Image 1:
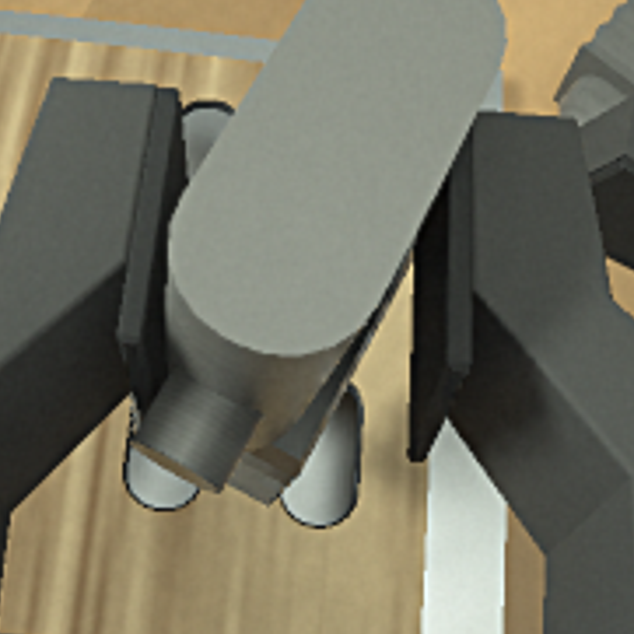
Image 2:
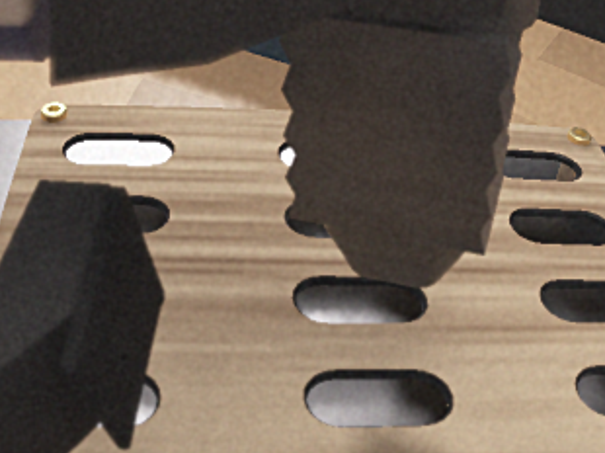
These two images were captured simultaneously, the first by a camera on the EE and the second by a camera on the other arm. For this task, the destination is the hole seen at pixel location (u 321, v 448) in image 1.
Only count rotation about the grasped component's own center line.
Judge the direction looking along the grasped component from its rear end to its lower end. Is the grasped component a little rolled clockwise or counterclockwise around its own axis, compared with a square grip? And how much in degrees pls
23° clockwise
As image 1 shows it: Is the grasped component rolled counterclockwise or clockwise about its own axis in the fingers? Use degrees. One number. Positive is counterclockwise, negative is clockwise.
-23
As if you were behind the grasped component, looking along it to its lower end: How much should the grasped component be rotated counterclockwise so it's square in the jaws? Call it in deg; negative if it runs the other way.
23
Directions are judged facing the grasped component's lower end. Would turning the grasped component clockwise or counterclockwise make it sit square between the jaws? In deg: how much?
23° clockwise
